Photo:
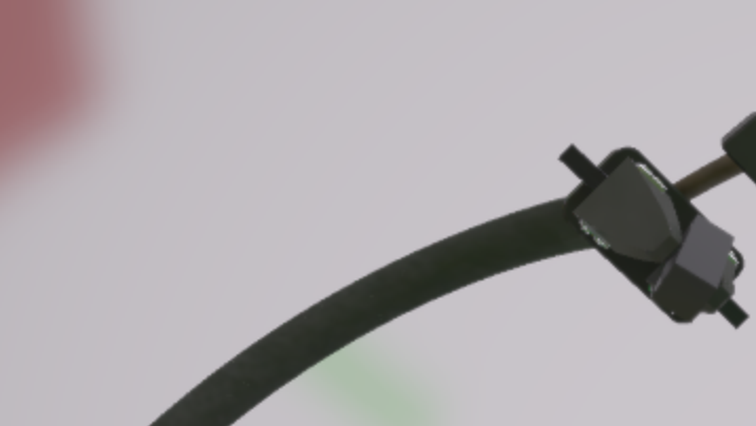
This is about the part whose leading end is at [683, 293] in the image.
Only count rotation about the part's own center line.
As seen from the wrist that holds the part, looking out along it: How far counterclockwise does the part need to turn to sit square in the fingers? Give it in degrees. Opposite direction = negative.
14
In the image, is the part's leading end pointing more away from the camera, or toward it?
toward
